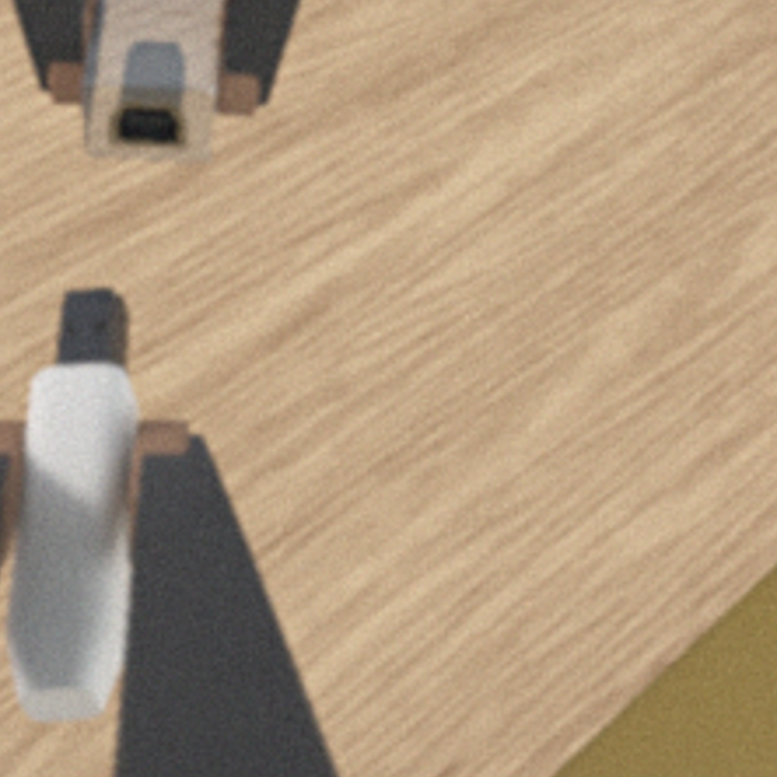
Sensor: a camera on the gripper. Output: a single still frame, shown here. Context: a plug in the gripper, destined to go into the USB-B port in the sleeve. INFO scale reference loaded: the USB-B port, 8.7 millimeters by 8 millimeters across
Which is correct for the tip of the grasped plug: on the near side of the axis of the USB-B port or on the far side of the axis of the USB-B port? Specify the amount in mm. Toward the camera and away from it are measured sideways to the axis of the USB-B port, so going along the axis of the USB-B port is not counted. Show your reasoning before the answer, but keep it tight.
Tip at x=93, y=302, USB-B port at x=148, y=125
Gap along the axis ≈ 30.0 mm
Pushed straight in, it lands at x=119, y=111
Its miss has a component of 10.0 px to the near side
Scale that way ≈ 4.38 px/mm
Offset = 10.0 / 4.38 = 2.3 mm
So: 2.3 mm to the near side

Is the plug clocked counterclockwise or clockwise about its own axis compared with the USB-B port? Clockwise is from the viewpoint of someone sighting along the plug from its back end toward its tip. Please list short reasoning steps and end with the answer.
Across its tip, its midline runs from x=61, y=305 to x=125, y=300
Matched to the USB-B port, that would run from x=60, y=302 to x=126, y=303
So it's rolled about 10° counterclockwise
So: counterclockwise

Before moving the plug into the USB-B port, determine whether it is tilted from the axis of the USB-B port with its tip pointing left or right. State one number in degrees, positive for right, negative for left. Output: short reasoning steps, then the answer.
Tip at x=93, y=302
30 mm back along its center line: x=74, y=540
If it were straight, that would be at x=60, y=543
The difference has a component of 13.0 px right
At about 9.21 px/mm, that's 13.0 / 9.21 = 1.4 mm
Its back end leans asin(1.4 / 30) = 3° that way, so its tip points left
So: -3

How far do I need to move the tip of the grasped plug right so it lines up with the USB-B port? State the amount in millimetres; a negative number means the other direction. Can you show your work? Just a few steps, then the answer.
Tip at x=93, y=302, USB-B port at x=148, y=125
Gap along the axis ≈ 30.0 mm
Pushed straight in, it lands at x=119, y=111
Its miss has a component of 30.0 px left
Scale that way ≈ 7.26 px/mm
Offset = 30.0 / 7.26 = 4.1 mm
So: 4.1

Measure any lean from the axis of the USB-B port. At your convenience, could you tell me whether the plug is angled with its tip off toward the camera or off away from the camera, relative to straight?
Away

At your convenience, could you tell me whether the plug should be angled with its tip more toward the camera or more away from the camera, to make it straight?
Toward
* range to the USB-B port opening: 20.9 cm
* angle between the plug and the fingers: 43°
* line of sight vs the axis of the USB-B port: 53°
